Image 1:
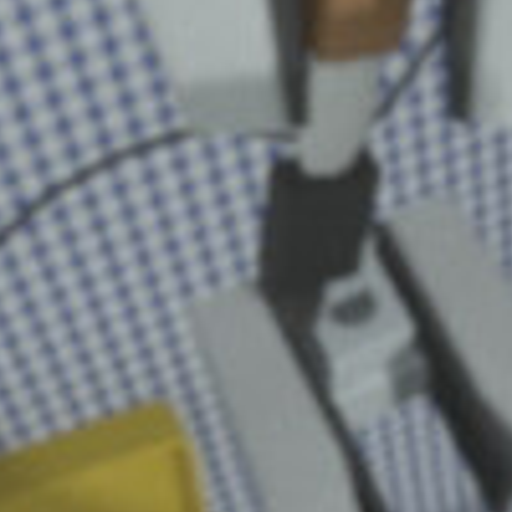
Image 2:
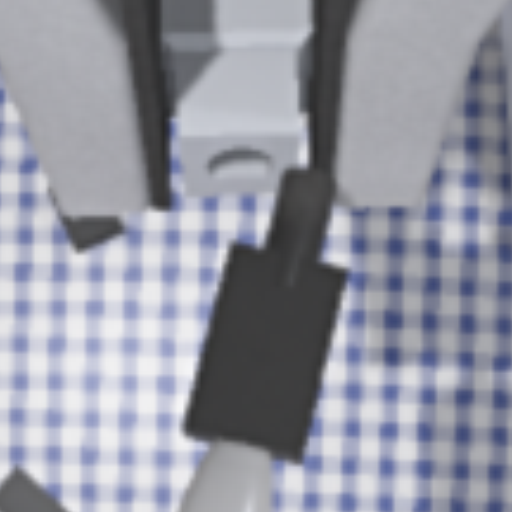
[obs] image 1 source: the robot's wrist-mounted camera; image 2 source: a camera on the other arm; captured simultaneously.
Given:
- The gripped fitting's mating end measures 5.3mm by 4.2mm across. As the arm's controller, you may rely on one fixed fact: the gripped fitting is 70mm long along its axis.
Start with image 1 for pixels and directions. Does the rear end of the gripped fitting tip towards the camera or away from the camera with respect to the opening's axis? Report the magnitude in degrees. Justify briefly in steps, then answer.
If it were straight, the gripped fitting would be seen about 24° from end-on
It's seen about 38° from end-on
Its rear end leans 38 - 24 = 14° away from the camera, so its tip points towards the camera
Final answer: Away, 14 deg
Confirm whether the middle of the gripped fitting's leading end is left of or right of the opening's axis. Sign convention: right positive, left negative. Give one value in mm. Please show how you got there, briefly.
Tip at (299, 317), opening at (351, 305)
Gap along the axis ≈ 0.9 mm
Pushed straight in, it lands at (299, 320)
Its miss has a component of 53.6 px left
Scale that way ≈ 8.4 px/mm
Offset = 53.6 / 8.4 = 6.4 mm
Final answer: -6.4
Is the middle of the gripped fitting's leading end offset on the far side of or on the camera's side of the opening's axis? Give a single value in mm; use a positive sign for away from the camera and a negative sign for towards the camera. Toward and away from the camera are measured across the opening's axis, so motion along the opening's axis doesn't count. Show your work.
Image 1: tip at (299, 317), opening at (351, 305)
Image 2: tip at (310, 178), opening at (240, 166)
Let g be the gap along the axis, d the offset away from image 1's camera, and s the offset to the right in image 1
s ≈ -6.4 mm
In image 1 it looks -0.8 mm out along the axis: 0.4 g + 0.91 d + 0.05 s = -0.8
In image 2 it looks 1.3 mm out along the axis: 0.85 g + 0.51 d - 0.17 s = 1.3
Solving: g = 0.8 mm, d = -0.9 mm
Final answer: -0.9
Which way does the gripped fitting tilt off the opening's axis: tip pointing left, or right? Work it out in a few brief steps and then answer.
Tip at (299, 317)
30 mm back along its center line: (331, 138)
If it were straight, that would be at (276, 197)
The difference has a component of 62.9 px right
At about 10.1 px/mm, that's 62.9 / 10.1 = 6.2 mm
Its rear end leans asin(6.2 / 30) = 12° that way, so its tip points left
Final answer: Left
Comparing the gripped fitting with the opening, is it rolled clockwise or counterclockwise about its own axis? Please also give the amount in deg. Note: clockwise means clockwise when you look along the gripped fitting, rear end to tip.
Hard to tell from this view: somewhere between 12 deg clockwise and 18 deg counterclockwise. A closer look or another angle would help.
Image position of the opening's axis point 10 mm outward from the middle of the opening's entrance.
(348, 269)
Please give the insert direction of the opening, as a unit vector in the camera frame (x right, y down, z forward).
[0.03, 0.26, 0.97]
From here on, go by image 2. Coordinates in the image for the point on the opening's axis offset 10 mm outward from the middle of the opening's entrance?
(243, 260)
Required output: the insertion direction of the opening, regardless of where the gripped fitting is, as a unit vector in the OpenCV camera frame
[-0.02, -0.97, 0.23]
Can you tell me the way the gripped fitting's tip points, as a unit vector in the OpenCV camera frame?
[0.24, -0.97, 0.07]
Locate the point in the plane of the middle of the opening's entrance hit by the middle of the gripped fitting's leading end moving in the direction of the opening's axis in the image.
(310, 170)
